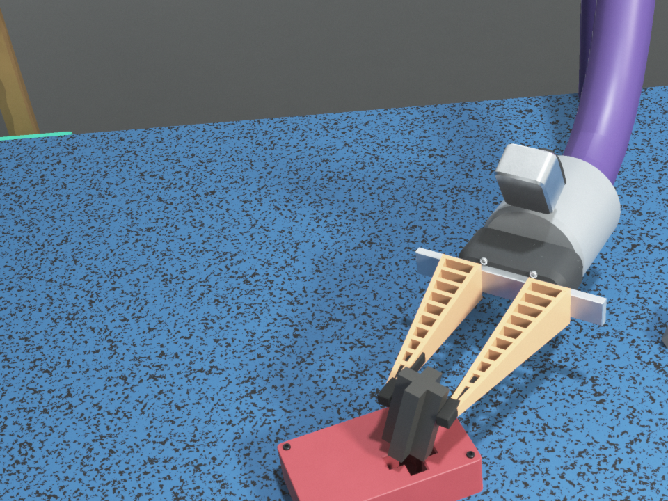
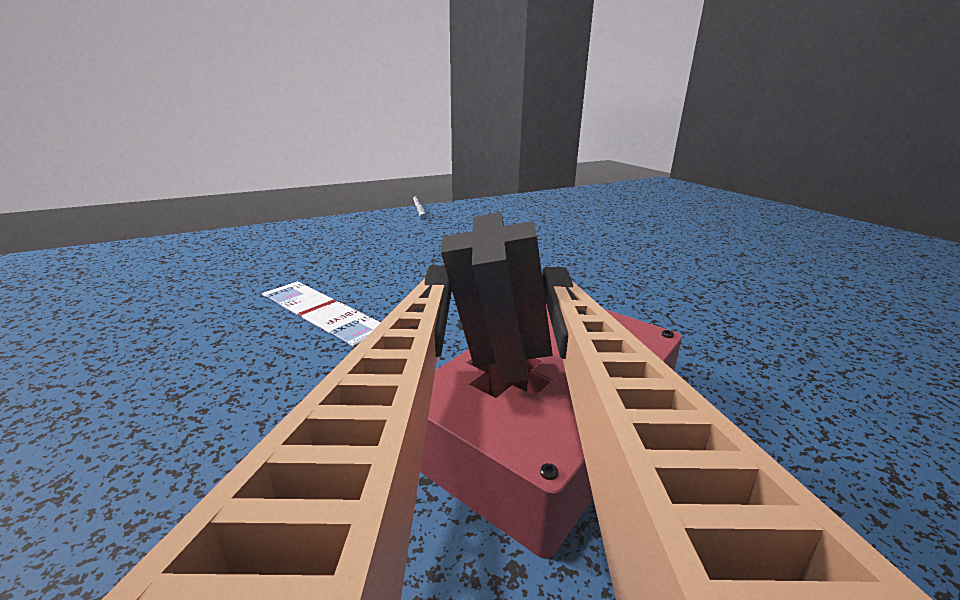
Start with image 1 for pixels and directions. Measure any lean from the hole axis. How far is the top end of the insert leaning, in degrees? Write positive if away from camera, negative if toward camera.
+3°
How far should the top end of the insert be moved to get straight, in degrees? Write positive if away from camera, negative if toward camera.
-3°
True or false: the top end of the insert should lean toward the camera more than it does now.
True
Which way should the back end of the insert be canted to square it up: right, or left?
It should be canted left.
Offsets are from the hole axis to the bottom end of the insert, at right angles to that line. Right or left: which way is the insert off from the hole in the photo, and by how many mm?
Left, 1 mm
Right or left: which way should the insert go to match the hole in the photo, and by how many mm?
Right, 1 mm
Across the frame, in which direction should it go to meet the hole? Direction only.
right
